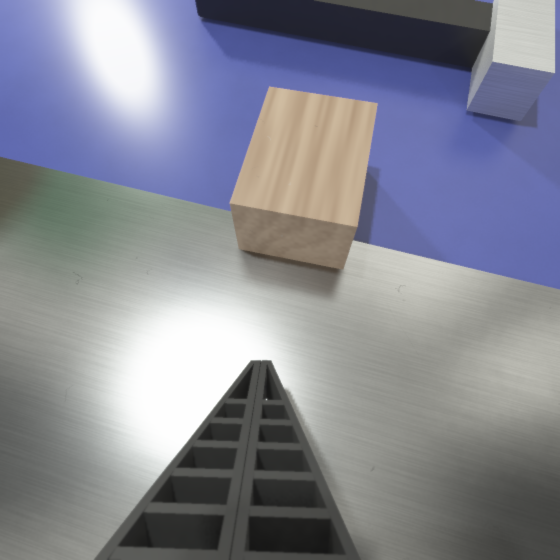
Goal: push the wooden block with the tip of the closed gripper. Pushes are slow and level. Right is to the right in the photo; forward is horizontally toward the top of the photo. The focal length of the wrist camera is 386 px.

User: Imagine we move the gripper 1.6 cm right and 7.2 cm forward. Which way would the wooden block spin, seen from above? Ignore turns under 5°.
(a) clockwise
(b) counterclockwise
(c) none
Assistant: c
